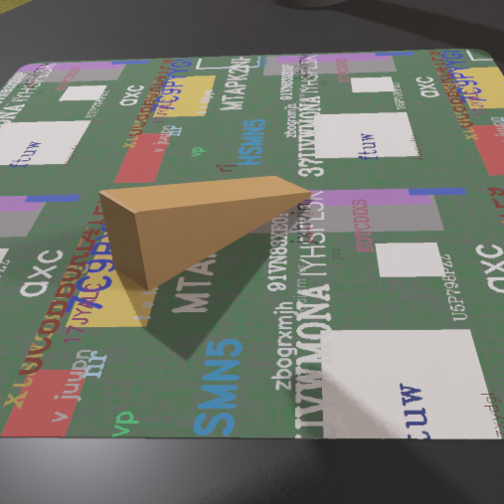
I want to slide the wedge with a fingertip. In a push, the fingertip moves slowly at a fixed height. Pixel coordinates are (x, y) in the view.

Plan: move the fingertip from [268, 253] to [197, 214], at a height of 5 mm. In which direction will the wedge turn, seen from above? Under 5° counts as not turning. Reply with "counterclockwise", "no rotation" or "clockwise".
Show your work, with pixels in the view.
In the view, it goes mostly left.
The center of mass is at [191, 219]. Projected to the push's height, it's at [193, 236].
The push's line passes above the center of mass.
Pushing left, above the center of mass, turns it counterclockwise.
Answer: counterclockwise
